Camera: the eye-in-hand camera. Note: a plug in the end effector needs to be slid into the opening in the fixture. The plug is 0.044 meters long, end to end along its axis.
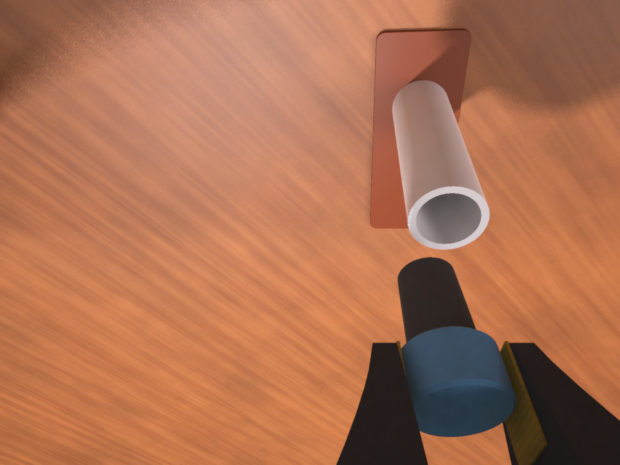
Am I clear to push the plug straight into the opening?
No. Swing the plug's back end 4 degrees left and 3 degrees toward the camera, pivoting on its tip. Shift the plug 10 mm right and 11 mm toward the camera. Then slide it straight in.
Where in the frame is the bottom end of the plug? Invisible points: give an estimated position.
x=425, y=277
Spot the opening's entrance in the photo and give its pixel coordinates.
x=448, y=219
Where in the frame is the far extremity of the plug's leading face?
x=429, y=295
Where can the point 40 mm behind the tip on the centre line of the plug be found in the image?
x=455, y=396
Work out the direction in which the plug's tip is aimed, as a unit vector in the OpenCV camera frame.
[0.00, -0.66, 0.75]
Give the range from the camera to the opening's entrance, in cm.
15.3 cm
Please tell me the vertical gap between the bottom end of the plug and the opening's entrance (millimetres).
13 mm
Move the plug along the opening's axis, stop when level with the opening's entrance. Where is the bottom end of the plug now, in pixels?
x=421, y=250
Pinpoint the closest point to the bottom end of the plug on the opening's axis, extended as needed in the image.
x=454, y=245
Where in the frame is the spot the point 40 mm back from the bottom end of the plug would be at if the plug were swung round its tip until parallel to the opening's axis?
x=444, y=392
